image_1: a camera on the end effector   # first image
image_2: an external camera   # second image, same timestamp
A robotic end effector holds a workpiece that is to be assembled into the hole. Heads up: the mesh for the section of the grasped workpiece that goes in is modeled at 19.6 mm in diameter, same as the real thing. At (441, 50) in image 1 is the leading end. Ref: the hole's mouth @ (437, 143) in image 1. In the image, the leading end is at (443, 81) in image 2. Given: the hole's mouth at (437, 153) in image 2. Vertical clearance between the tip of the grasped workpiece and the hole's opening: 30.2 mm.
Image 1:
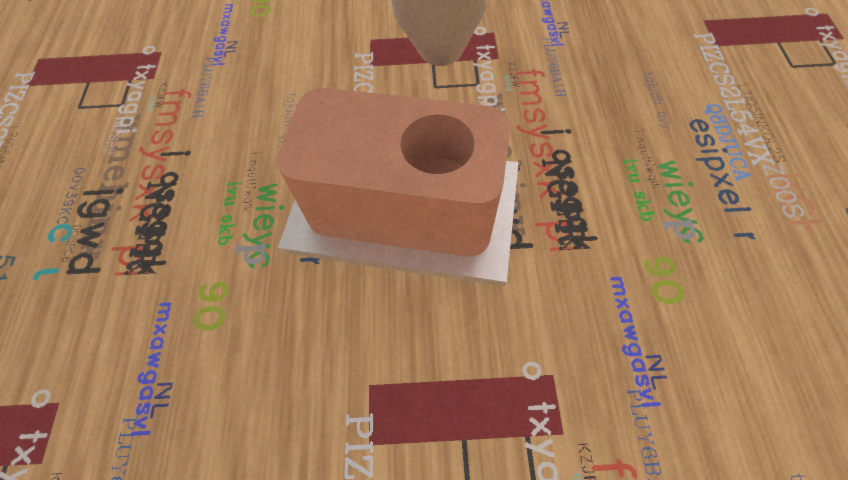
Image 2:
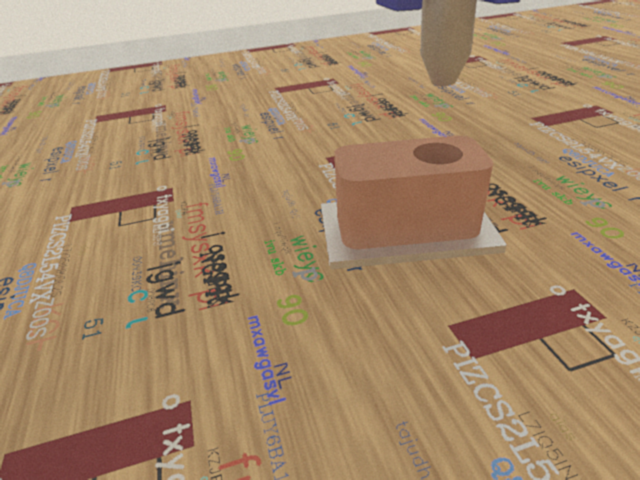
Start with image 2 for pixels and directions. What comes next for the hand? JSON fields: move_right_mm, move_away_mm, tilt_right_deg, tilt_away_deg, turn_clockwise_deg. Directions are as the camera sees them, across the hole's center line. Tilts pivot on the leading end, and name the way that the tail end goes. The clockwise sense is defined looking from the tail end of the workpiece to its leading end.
{"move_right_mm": 0.6, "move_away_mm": -3.2, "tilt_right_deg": 2, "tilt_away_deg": 2, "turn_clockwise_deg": 0}
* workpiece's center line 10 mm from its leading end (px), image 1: (439, 12)
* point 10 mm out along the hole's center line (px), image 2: (439, 131)
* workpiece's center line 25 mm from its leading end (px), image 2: (448, 15)
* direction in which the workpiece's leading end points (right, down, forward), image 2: [0.10, 0.78, 0.61]
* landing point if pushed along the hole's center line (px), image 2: (436, 149)
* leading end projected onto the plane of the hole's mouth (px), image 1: (440, 134)
